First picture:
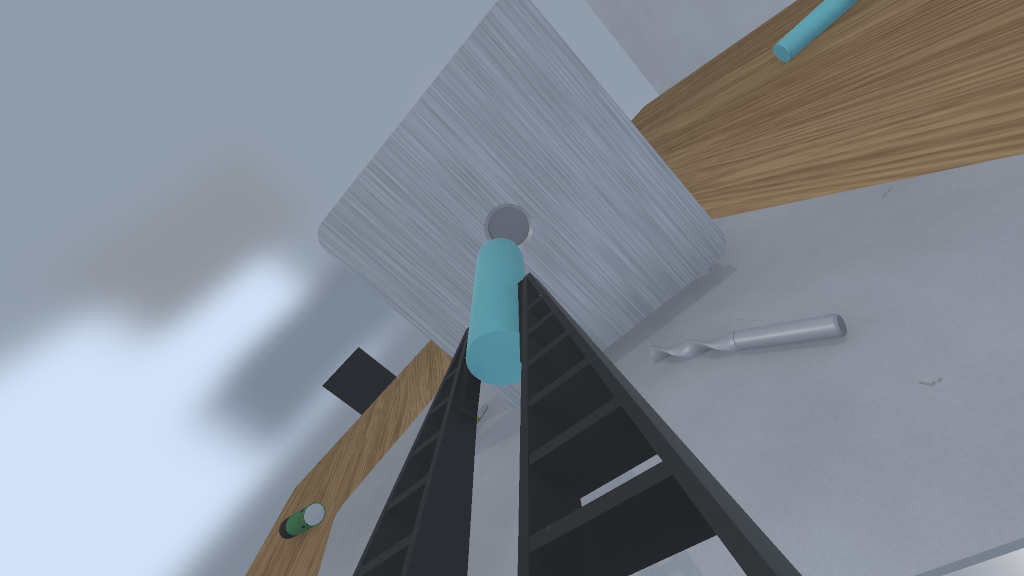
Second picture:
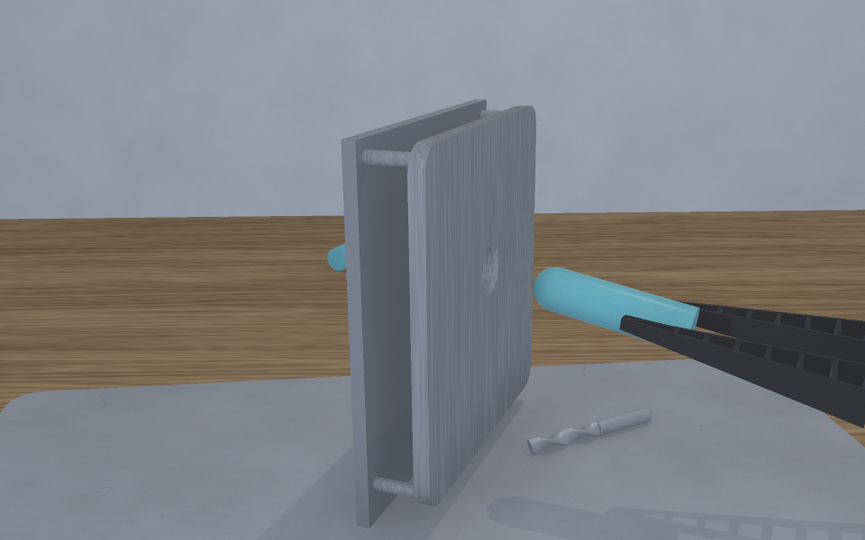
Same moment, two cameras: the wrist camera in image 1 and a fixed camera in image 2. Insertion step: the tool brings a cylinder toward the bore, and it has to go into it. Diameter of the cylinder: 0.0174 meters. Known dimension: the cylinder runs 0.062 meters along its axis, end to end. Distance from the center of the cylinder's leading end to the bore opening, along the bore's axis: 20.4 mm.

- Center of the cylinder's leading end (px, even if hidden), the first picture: [500, 252]
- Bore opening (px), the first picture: [508, 228]
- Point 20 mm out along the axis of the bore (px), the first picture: [505, 238]
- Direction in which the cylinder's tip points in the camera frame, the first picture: [-0.04, -0.50, 0.86]
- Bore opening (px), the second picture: [490, 269]
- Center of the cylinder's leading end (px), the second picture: [535, 283]
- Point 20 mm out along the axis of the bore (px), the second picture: [537, 274]
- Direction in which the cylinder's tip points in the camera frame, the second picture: [-0.89, -0.27, 0.37]
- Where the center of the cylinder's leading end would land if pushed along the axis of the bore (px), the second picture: [486, 277]
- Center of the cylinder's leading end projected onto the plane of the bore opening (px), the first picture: [503, 239]
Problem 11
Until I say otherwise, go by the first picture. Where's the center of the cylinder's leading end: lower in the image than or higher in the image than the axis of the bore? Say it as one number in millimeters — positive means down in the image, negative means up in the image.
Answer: 5
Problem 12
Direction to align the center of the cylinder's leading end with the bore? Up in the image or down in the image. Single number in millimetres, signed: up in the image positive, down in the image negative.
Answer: 5
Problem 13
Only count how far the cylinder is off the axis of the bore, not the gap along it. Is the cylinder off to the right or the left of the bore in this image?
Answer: The left
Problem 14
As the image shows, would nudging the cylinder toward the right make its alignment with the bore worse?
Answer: No
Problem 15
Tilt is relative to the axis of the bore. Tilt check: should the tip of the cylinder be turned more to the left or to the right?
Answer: right
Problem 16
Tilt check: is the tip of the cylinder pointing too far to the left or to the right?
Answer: left
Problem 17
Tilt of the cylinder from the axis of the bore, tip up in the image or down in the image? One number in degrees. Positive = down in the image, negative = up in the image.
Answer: -9
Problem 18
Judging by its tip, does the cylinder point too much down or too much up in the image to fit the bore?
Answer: up
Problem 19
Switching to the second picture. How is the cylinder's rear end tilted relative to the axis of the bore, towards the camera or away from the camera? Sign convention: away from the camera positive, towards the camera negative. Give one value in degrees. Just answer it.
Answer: 0
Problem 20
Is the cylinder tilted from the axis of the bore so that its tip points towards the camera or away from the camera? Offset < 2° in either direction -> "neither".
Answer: neither
